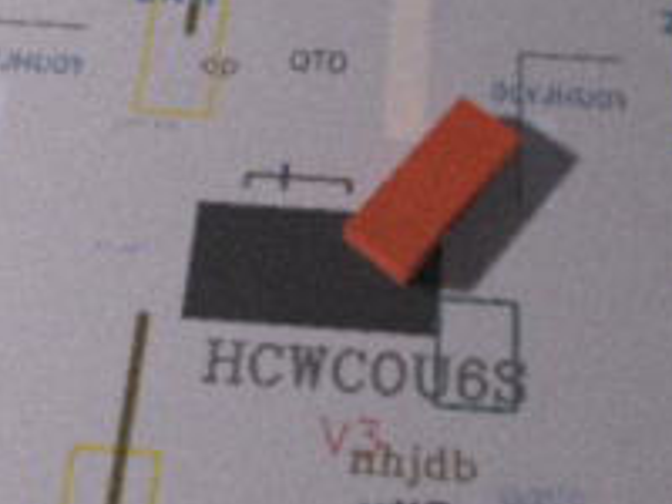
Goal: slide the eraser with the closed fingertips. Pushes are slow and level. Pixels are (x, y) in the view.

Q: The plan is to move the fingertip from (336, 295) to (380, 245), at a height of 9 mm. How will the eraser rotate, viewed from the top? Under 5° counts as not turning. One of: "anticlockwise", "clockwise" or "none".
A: none
